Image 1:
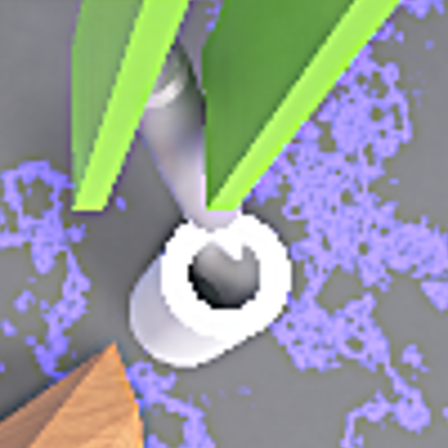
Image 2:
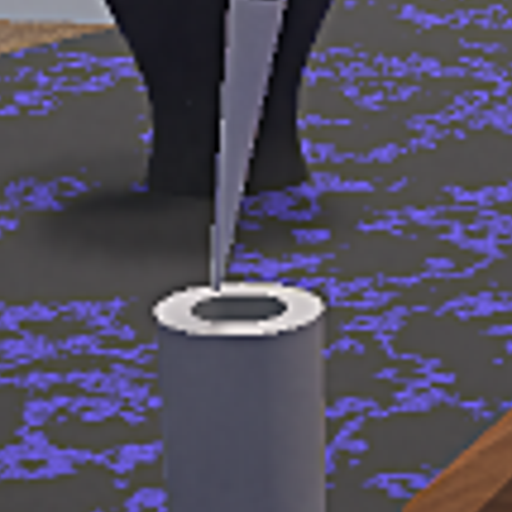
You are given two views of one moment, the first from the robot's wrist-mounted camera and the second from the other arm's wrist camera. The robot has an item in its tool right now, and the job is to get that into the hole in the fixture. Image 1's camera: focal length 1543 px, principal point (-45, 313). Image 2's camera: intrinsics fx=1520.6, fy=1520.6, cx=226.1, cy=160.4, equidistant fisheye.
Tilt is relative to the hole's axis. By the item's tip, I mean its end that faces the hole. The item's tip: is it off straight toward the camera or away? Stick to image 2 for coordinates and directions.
Away, by 11.7°.
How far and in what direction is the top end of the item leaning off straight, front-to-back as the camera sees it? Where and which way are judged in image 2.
11.7° toward the camera
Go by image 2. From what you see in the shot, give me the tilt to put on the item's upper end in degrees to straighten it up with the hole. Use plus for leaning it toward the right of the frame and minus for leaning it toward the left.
-9.3°
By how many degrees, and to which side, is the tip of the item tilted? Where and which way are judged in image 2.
9.3° to the left
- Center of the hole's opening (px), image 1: (225, 274)
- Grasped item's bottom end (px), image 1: (236, 255)
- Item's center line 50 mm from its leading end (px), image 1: (205, 189)
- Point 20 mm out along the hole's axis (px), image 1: (248, 255)
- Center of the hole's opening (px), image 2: (238, 308)
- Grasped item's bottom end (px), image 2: (215, 288)
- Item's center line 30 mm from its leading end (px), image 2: (247, 68)
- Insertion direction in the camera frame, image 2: [0.04, 0.98, 0.22]
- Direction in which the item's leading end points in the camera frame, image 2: [-0.13, 0.91, 0.40]
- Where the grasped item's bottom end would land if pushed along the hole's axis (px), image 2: (215, 311)
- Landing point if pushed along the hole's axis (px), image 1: (232, 258)
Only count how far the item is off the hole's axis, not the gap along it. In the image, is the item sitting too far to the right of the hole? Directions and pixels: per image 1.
Yes
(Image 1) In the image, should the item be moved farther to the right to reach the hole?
No
